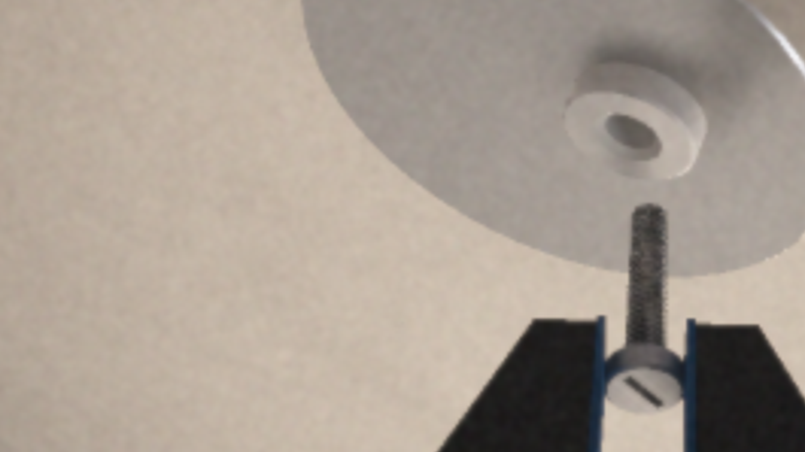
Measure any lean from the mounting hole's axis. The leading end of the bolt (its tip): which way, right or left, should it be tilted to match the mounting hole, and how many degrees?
Right, 13°

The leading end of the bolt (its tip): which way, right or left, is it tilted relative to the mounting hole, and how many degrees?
Left, 13°

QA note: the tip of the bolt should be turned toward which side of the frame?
Right

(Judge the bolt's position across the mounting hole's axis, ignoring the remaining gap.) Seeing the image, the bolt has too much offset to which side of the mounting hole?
The right

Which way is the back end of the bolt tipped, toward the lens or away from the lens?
Toward the lens

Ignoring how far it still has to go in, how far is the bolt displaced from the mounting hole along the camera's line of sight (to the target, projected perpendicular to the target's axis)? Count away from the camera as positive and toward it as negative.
+9 mm

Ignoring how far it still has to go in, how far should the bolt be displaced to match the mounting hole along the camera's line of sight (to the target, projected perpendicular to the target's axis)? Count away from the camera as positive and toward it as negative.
-9 mm
